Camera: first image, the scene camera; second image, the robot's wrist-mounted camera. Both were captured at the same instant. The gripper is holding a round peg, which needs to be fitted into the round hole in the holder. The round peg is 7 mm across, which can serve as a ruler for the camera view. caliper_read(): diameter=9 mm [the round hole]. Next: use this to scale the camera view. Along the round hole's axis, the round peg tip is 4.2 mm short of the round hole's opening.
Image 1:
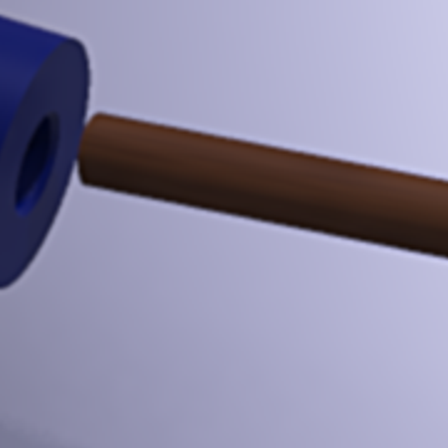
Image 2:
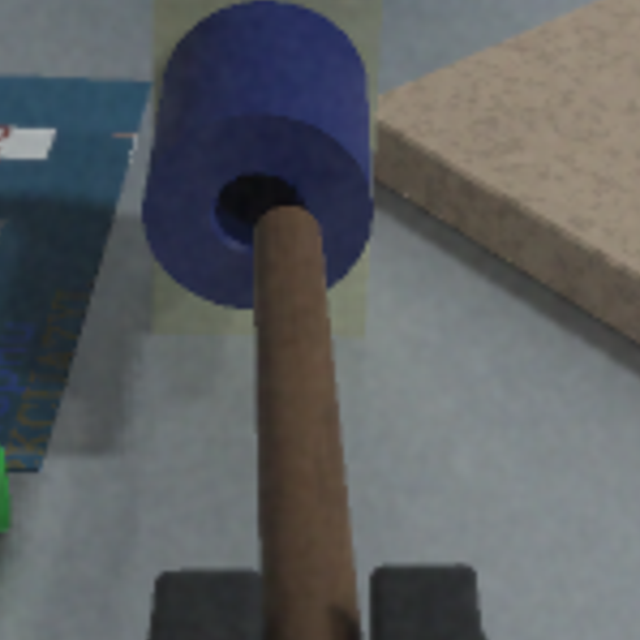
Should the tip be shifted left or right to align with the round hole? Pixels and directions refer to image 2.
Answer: Left
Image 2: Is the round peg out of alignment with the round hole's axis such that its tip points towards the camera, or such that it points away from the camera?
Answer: Away
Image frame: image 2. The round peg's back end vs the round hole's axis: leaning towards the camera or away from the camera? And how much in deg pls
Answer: 8° towards
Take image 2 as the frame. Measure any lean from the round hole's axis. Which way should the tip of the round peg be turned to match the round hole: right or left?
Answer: Right
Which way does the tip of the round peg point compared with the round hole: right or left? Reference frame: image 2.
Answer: Left
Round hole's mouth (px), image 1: (37, 164)
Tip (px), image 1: (93, 149)
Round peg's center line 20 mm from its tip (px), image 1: (297, 189)
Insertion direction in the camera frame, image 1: [-0.93, -0.29, 0.20]
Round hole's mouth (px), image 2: (258, 214)
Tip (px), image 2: (286, 237)
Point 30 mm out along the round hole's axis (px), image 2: (246, 407)
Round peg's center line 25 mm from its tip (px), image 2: (294, 366)
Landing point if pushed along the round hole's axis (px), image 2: (287, 214)
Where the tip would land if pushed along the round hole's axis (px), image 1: (50, 136)
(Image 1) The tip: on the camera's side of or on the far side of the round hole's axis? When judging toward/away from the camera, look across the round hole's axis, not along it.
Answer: Far side
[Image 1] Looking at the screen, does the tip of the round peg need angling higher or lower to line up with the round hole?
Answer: Higher
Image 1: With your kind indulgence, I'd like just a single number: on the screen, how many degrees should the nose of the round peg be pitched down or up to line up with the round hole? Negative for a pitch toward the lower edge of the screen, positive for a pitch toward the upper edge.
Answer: +6°
